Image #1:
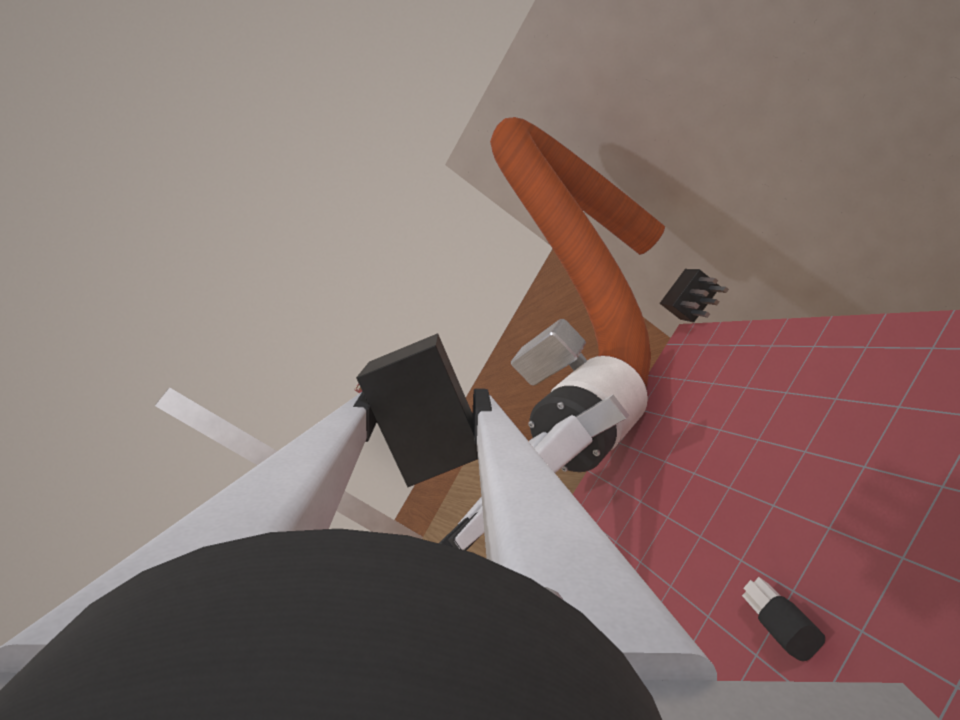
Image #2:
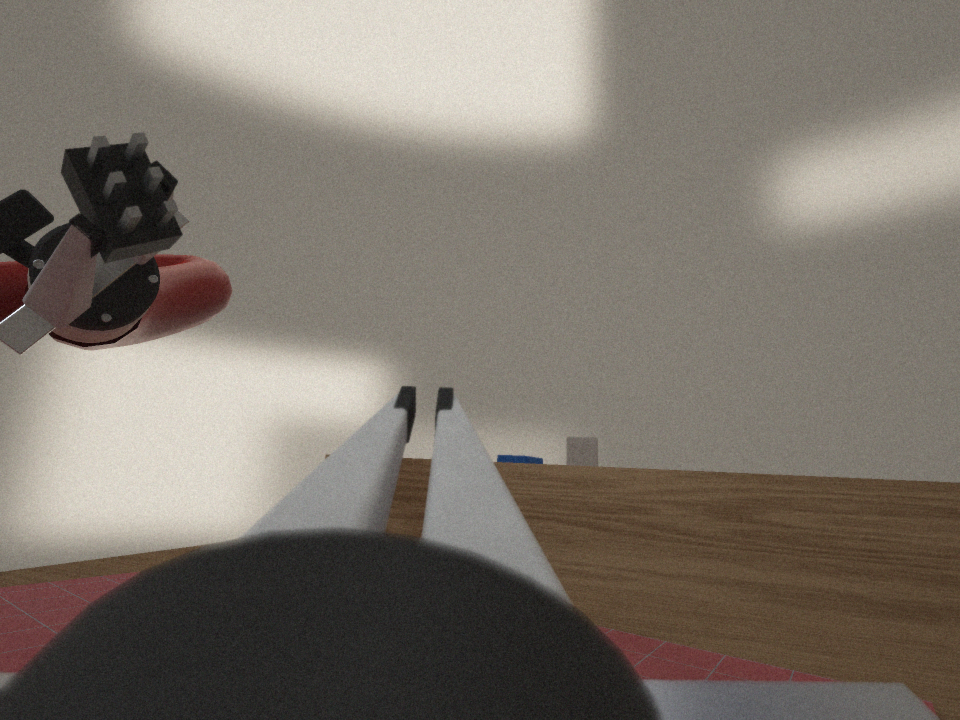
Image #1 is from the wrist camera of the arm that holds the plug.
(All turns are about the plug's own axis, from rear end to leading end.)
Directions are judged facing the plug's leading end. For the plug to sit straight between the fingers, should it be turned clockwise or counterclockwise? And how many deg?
25° counterclockwise
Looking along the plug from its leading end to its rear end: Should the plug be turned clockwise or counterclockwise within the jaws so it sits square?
Counterclockwise
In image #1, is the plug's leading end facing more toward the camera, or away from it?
Away
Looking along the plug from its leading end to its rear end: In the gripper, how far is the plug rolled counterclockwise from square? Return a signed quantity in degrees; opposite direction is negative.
-25
